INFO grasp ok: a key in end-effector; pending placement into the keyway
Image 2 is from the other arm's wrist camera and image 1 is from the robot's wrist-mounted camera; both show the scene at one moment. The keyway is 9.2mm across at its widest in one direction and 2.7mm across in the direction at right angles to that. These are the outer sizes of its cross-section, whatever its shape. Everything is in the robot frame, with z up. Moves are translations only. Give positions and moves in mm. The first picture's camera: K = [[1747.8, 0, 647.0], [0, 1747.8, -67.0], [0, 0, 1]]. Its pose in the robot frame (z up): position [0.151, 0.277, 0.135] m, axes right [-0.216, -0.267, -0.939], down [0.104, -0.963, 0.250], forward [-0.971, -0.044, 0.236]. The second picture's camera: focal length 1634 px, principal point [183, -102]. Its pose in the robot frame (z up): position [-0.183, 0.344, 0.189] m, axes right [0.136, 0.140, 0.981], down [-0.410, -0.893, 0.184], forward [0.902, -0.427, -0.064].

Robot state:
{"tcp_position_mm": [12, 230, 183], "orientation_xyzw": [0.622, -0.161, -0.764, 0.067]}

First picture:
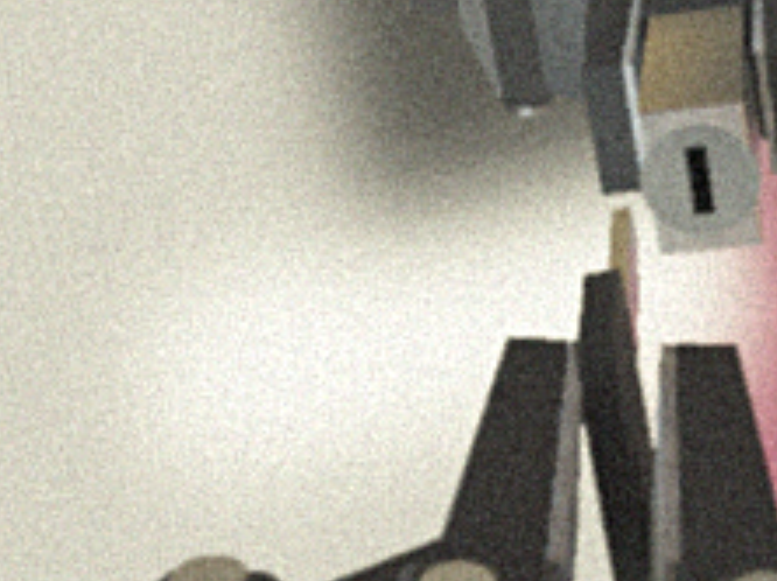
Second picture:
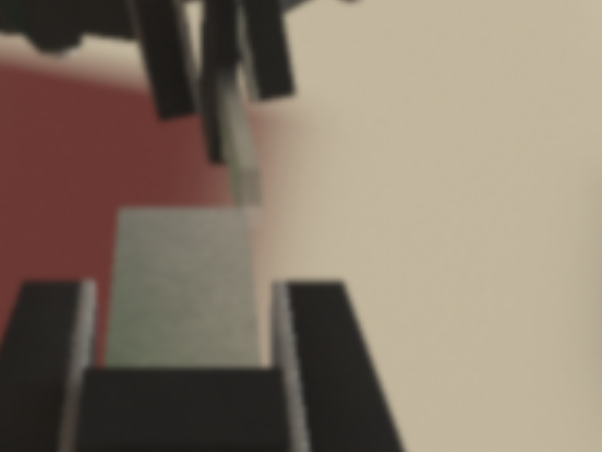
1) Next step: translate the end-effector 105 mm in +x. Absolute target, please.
[117, 230, 183]

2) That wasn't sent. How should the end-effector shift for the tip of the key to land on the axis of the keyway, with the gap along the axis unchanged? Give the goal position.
[11, 227, 176]

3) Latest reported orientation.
[0.622, -0.161, -0.764, 0.067]
